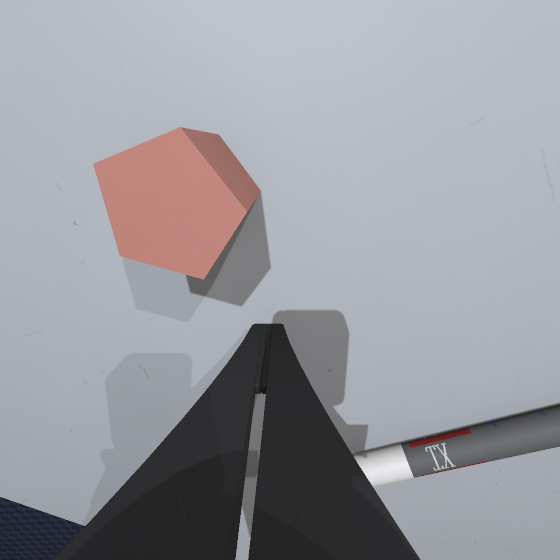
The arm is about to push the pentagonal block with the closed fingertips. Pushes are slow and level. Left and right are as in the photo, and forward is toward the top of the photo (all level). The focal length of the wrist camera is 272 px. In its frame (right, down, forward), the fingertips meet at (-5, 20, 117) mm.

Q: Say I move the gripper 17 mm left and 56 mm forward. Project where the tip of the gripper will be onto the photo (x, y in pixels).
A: (214, 190)

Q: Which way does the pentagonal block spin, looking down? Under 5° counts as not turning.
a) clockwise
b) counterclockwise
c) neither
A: c

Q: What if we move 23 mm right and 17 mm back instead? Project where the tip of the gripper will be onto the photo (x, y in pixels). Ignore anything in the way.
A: (319, 358)

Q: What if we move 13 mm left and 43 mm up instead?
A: (214, 413)
